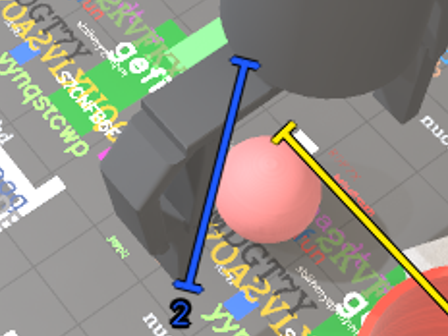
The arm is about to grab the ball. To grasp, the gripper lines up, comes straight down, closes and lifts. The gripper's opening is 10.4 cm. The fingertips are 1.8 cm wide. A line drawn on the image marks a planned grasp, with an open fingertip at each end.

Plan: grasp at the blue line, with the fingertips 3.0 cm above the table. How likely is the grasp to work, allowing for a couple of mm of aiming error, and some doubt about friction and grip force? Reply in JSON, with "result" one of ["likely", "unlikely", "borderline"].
{"result": "unlikely"}
